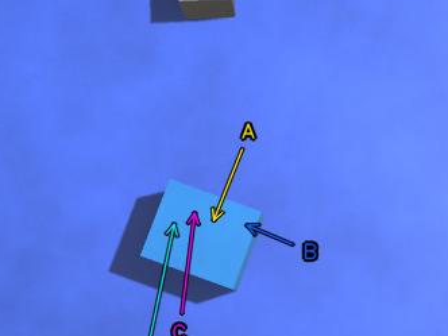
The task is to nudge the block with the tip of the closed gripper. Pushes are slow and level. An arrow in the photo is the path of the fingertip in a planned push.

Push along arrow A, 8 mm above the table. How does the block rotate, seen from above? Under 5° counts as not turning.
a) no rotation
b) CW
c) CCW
a
